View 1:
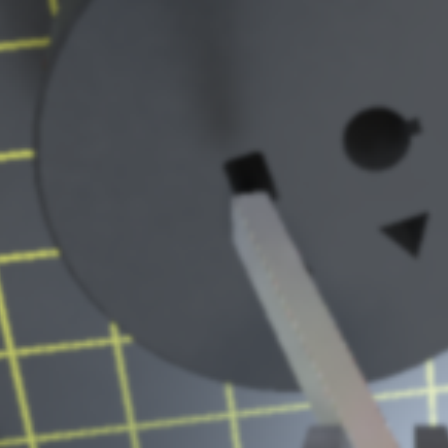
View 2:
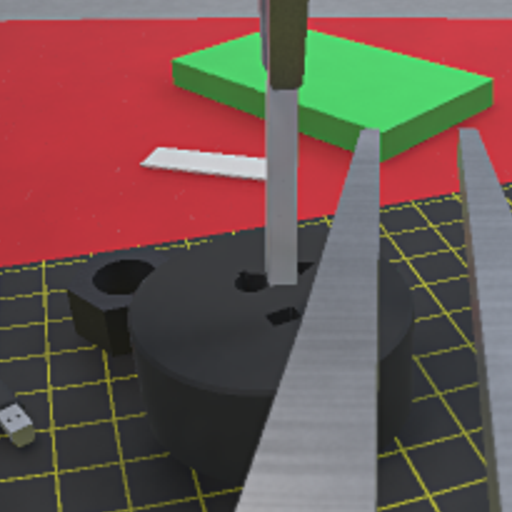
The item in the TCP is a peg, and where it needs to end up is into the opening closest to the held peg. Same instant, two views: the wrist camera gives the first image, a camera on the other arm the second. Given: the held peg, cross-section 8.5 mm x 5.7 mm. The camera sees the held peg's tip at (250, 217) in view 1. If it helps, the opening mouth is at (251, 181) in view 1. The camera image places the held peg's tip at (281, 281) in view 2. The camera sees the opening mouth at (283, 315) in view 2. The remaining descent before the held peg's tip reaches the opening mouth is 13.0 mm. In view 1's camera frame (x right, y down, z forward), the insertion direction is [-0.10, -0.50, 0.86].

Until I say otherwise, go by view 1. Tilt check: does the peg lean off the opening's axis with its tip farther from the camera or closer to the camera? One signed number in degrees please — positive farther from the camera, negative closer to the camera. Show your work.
Tip at (250, 217)
50 mm back along its center line: (341, 403)
If it were straight, that would be at (266, 382)
The difference has a component of 33.2 px farther from the camera
At about 6.47 px/mm, that's 33.2 / 6.47 = 5.1 mm
Its back end leans asin(5.1 / 50) = 6° that way, so its tip points closer to the camera
So: -6
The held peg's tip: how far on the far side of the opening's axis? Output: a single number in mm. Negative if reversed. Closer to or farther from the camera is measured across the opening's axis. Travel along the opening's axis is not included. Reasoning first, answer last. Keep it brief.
View 1: tip at (250, 217), opening at (251, 181)
View 2: tip at (281, 281), opening at (283, 315)
Let g be the gap along the axis, d the offset away from view 1's camera, and s the offset to the right in view 1
s ≈ -0.8 mm
In view 1 it looks 5.6 mm out along the axis: 0.41 g + 0.91 d = 5.6
In view 2 it looks 10.2 mm out along the axis: 0.82 g + 0.11 d + 0.57 s = 10.2
Solving: g = 13.0 mm, d = 0.3 mm
So: 0.3
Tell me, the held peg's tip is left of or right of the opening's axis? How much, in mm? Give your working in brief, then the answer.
Tip at (250, 217), opening at (251, 181)
Gap along the axis ≈ 13.0 mm
Pushed straight in, it lands at (246, 184)
Its miss has a component of 4.7 px left
Scale that way ≈ 6.07 px/mm
Offset = 4.7 / 6.07 = 0.8 mm
So: left, 0.8 mm
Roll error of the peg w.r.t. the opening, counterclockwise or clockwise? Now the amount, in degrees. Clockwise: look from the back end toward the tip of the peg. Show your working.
Across its tip, its midline runs from (232, 220) to (267, 215)
Matched to the opening, that would run from (233, 224) to (266, 210)
So it's rolled about 18° clockwise
So: clockwise, 18°
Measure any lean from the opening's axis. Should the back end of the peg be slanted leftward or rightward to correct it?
It should be slanted leftward.
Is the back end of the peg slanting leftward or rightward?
It slants rightward.
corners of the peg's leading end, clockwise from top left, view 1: (231, 196), (267, 192), (267, 238), (233, 243)
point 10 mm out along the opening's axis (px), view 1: (253, 207)
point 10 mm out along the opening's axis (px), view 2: (280, 288)
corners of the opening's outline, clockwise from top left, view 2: (263, 315), (291, 305), (302, 316), (274, 326)
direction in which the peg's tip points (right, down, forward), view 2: [-0.03, 0.99, 0.15]
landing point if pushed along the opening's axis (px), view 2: (284, 317)
